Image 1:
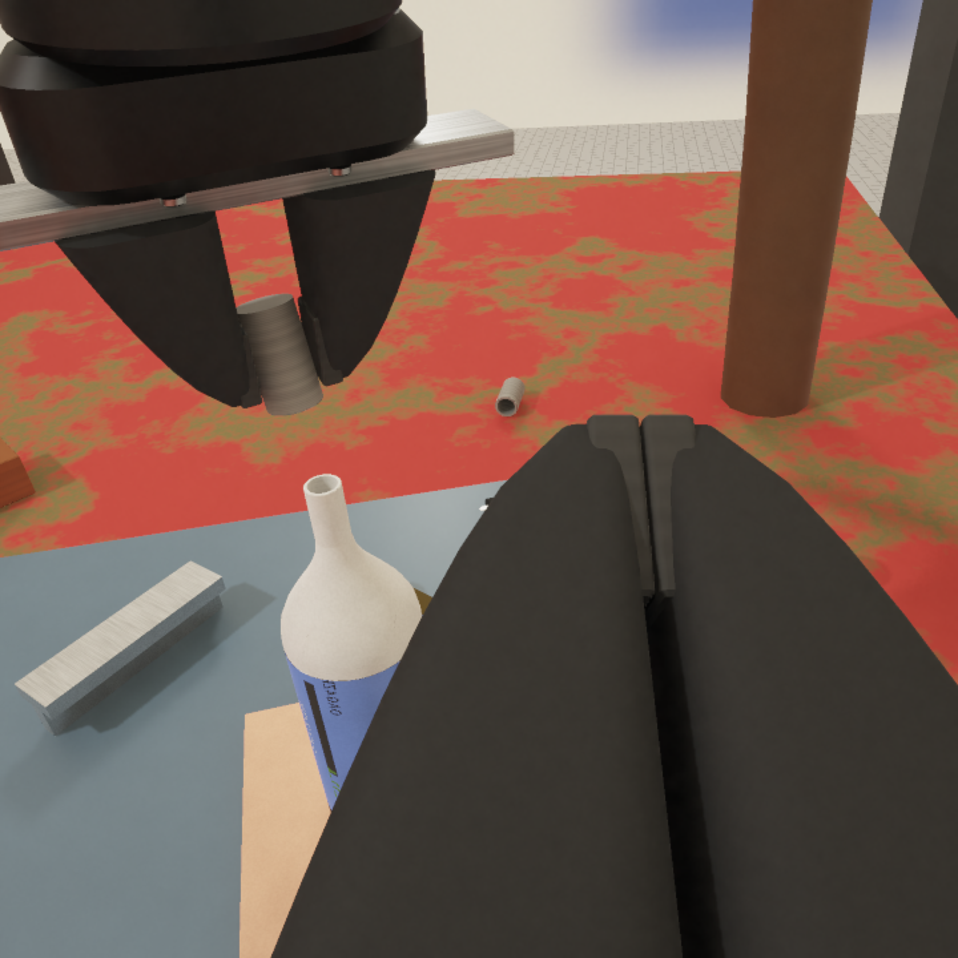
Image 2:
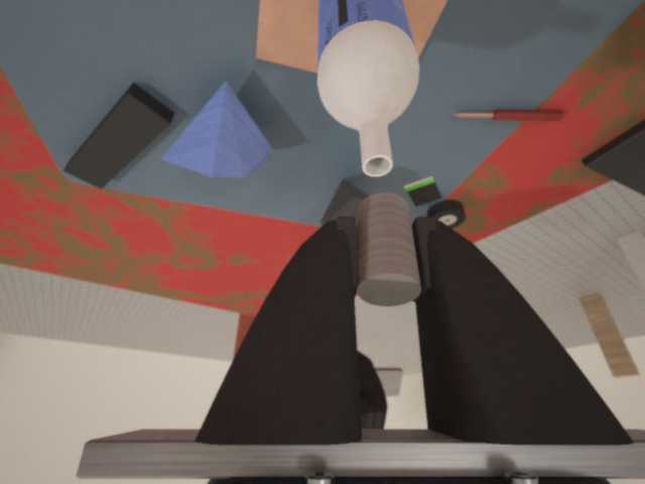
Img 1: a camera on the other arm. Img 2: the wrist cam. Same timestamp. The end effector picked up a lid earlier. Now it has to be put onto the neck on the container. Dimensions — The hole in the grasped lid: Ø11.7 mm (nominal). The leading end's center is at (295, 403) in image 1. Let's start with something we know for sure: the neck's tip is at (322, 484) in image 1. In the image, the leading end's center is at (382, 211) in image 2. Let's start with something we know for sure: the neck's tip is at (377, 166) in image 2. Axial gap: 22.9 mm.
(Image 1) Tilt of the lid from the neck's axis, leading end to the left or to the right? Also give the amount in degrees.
5° right
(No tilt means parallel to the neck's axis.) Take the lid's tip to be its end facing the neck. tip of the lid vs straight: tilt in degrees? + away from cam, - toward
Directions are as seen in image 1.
-8°
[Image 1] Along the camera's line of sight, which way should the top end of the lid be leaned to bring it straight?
Toward the camera
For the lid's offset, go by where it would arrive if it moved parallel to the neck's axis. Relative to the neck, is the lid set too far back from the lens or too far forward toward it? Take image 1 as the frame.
Too far back from the lens, 4.8 mm.
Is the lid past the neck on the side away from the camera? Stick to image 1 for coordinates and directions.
Yes
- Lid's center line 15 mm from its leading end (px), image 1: (278, 349)
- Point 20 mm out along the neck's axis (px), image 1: (308, 420)
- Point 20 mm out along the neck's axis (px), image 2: (383, 213)
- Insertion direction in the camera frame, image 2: [0.00, -0.86, 0.52]
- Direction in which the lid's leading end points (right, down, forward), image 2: [0.07, -0.77, 0.64]
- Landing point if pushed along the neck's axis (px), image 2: (375, 155)
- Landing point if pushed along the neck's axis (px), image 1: (312, 477)
